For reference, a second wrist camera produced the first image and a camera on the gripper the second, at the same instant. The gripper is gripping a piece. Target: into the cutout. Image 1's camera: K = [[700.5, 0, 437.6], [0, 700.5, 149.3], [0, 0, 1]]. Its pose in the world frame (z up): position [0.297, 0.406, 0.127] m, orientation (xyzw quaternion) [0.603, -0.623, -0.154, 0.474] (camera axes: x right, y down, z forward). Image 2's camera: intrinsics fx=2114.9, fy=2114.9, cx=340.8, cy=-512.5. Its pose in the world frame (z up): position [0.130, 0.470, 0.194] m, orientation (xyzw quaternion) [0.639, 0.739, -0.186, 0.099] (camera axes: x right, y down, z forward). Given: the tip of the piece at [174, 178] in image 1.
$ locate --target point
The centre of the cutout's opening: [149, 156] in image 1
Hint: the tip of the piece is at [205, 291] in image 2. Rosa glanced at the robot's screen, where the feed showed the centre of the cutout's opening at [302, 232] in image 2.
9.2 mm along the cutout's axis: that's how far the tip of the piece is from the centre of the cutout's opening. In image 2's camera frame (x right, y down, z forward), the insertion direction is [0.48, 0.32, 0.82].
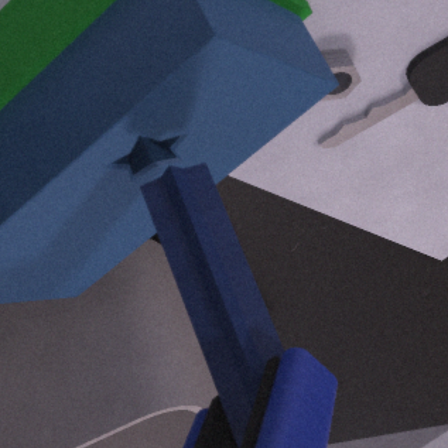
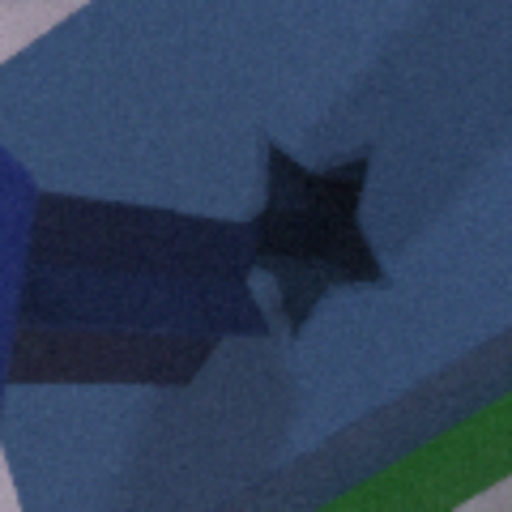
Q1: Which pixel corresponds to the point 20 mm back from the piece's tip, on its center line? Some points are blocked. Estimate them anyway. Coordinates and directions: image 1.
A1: [211, 269]
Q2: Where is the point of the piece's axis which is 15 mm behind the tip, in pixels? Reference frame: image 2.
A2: [102, 282]
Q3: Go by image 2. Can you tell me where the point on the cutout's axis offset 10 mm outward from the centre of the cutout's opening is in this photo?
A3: [237, 228]
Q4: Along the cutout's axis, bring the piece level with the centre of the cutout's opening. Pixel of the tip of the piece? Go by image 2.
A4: [266, 292]
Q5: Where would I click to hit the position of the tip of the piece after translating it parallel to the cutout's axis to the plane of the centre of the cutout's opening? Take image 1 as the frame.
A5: [157, 140]
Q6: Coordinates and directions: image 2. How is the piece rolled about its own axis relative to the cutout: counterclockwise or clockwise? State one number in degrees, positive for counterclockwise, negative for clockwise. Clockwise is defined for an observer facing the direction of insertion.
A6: -1
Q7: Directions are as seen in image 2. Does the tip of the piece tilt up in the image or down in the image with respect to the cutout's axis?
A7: Down
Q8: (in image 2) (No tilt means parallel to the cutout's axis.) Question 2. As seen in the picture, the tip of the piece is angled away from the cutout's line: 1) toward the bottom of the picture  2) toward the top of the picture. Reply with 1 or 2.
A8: 1
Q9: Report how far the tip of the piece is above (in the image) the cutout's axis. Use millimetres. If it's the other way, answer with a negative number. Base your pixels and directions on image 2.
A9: -4.7
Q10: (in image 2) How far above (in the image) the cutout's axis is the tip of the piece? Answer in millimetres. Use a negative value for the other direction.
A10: -4.7
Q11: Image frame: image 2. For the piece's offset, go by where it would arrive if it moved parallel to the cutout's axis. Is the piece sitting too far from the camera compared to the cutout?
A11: Yes
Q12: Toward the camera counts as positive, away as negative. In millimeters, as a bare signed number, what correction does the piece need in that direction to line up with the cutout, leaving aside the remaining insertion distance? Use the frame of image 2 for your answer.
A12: 3.1
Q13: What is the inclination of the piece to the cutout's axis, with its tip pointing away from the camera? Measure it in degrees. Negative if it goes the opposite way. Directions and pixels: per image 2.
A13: +3
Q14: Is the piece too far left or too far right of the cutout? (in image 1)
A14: right
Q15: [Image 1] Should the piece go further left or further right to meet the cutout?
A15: left
